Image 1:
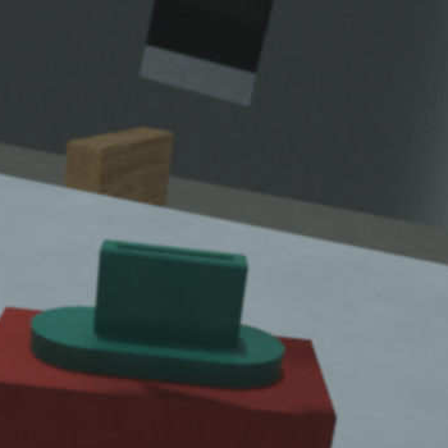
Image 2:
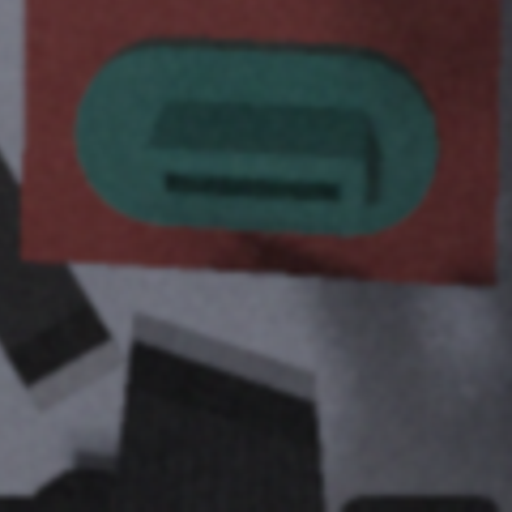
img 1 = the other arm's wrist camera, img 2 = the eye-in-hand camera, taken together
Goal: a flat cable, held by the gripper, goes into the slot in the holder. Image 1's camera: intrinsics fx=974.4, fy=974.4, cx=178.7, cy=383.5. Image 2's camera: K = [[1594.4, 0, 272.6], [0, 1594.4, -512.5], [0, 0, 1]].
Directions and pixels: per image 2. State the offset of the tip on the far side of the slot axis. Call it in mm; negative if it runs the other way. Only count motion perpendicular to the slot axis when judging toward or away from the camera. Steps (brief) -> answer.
Image 2: tip at (223, 345), slot at (252, 189)
Image 1: tip at (193, 90), slot at (174, 251)
Let g be the gap along the axis, d the offset away from image 2's camera, and s the offset to the right in image 2
s ≈ 0.5 mm
In image 2 it looks 11.6 mm out along the axis: 0.42 g + 0.91 d = 11.6
In image 1 it looks 20.8 mm out along the axis: 0.97 g - 0.25 d - 0.05 s = 20.8
Solving: g = 22.1 mm, d = 2.5 mm
So: 2.5
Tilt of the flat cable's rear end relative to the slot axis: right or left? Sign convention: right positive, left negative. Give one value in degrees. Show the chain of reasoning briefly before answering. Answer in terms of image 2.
Tip at (223, 345)
10 mm back along its center line: (223, 420)
If it were straight, that would be at (207, 420)
The difference has a component of 15.2 px right
At about 13.74 px/mm, that's 15.2 / 13.74 = 1.1 mm
Its rear end leans asin(1.1 / 10) = 6° that way, so its tip points left
So: 6
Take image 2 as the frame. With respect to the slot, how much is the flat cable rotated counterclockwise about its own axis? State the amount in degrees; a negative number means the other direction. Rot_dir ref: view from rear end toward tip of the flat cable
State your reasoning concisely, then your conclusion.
Across its tip, its midline runs from (134, 314) to (313, 376)
Matched to the slot, that would run from (128, 345) to (319, 345)
So it's rolled about 19° clockwise
So: -19
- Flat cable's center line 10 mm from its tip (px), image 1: (211, 10)
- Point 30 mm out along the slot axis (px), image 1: (199, 26)
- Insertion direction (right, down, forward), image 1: [-0.11, 0.92, 0.38]
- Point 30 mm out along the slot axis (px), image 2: (211, 369)
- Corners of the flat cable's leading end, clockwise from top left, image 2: (135, 310), (315, 372), (312, 380), (132, 318)
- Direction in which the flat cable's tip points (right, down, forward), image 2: [-0.02, -0.01, 1.00]
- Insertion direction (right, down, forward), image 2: [0.09, -0.01, 1.00]
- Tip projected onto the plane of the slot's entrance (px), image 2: (252, 215)
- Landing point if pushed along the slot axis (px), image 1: (174, 256)
